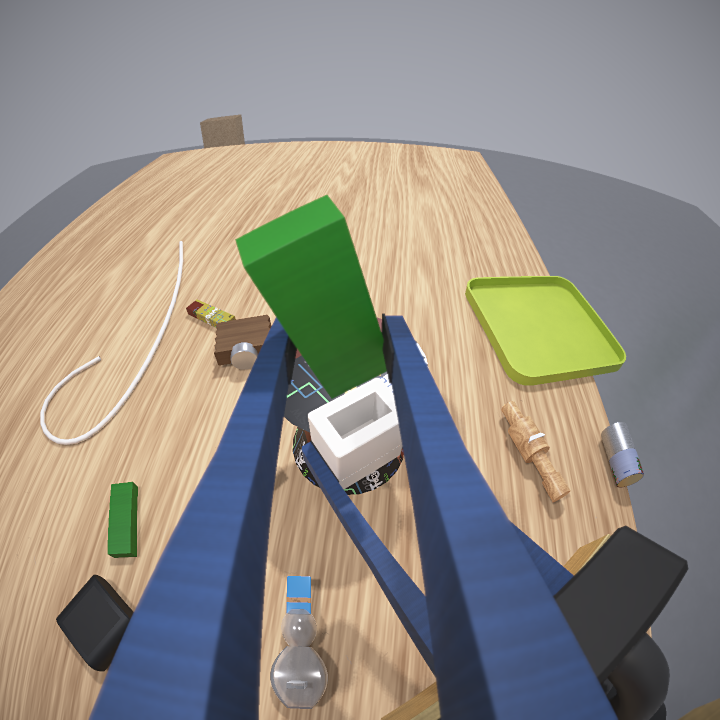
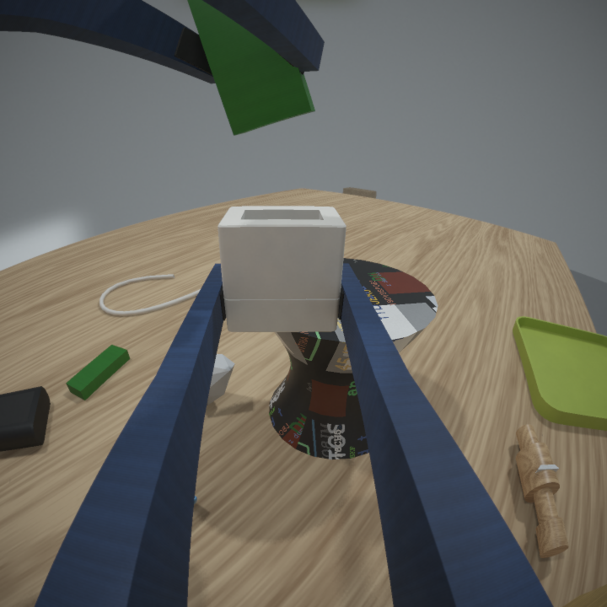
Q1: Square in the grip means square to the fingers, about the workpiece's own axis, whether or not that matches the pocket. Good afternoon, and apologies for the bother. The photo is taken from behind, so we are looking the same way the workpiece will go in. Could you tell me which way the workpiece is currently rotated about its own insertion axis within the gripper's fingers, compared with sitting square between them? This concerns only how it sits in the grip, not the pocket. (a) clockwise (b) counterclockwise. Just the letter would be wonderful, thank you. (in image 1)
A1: b

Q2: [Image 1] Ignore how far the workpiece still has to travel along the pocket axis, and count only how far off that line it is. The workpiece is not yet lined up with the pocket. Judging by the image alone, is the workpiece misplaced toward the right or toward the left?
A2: Toward the left

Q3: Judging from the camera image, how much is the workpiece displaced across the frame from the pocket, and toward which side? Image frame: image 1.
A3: 1.9 mm toward the left

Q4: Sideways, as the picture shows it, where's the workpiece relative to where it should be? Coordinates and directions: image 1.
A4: Too far left

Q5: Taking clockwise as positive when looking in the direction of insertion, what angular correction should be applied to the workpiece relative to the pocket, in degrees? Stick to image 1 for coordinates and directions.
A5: -11.4°

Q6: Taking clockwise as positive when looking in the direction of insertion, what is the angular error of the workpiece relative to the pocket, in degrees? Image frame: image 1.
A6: 11.4°

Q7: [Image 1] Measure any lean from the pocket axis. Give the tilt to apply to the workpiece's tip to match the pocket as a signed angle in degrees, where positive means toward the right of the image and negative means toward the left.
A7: -14.0°

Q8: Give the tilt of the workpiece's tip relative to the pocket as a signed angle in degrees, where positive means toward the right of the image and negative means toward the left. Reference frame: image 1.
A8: +14.0°

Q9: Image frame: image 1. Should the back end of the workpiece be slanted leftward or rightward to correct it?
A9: It should be slanted rightward.

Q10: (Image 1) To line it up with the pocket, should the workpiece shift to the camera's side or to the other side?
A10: the other side

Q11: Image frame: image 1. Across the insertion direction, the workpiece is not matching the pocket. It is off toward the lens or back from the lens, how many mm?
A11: Toward the lens, 0.9 mm.

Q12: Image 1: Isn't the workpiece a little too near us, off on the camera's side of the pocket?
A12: Yes

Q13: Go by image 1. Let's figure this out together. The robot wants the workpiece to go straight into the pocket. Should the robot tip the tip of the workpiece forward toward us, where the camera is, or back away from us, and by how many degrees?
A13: Forward toward us, 11.3 degrees.

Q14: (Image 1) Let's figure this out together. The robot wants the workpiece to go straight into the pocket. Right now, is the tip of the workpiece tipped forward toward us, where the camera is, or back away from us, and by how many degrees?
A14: Back away from us, 11.3 degrees.

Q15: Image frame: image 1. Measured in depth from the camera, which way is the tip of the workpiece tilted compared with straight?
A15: Away from the camera
